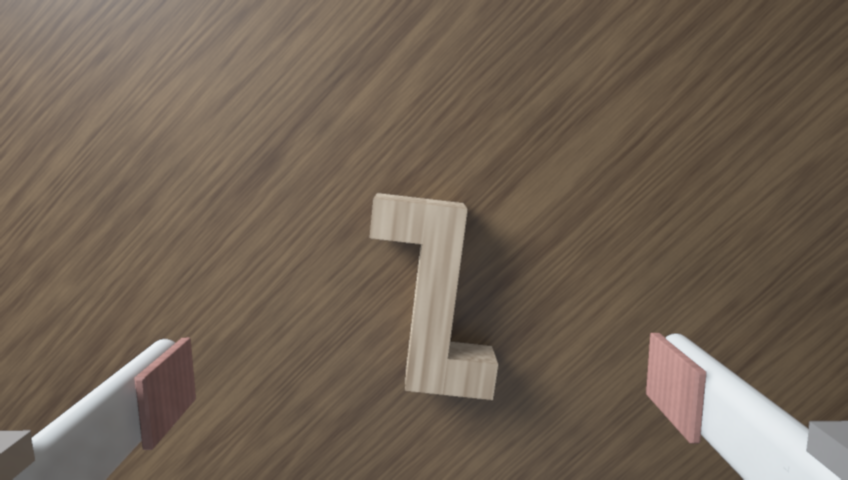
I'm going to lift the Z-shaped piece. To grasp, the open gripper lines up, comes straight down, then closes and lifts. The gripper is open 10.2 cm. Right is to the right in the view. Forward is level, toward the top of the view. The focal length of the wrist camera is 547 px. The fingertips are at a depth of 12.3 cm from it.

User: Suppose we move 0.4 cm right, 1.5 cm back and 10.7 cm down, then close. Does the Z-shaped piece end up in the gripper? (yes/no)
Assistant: yes

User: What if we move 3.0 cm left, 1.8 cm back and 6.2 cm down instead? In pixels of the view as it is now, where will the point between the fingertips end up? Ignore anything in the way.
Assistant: (334, 341)

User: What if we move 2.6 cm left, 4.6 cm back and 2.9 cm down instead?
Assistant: (332, 473)
